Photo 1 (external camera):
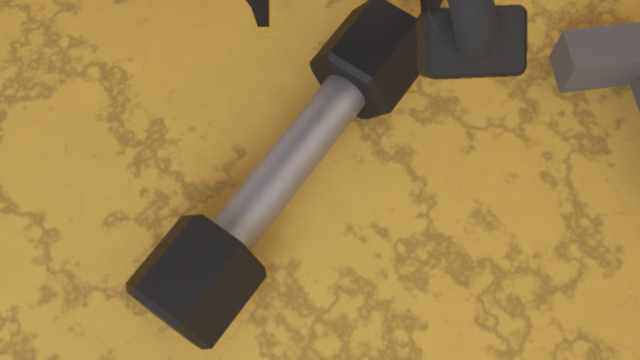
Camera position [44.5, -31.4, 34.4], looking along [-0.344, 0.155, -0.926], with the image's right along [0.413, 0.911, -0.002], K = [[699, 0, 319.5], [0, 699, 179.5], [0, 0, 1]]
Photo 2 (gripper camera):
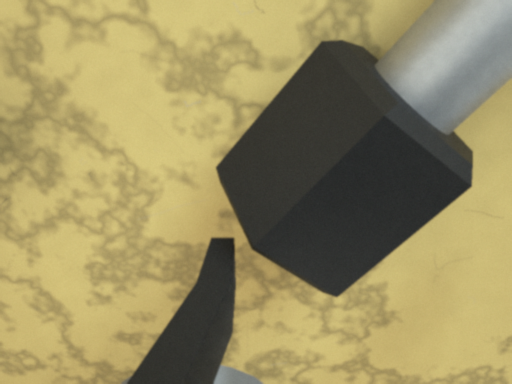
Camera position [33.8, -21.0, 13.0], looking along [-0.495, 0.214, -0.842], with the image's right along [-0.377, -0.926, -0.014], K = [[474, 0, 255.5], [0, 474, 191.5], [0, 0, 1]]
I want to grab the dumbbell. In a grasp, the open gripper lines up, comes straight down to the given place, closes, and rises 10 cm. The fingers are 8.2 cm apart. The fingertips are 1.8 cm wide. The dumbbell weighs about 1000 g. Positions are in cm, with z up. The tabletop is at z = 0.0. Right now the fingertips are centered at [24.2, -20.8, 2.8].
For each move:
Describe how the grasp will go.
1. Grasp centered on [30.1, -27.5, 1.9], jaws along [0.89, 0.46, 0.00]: It's held firmly, and lifts cleanly.
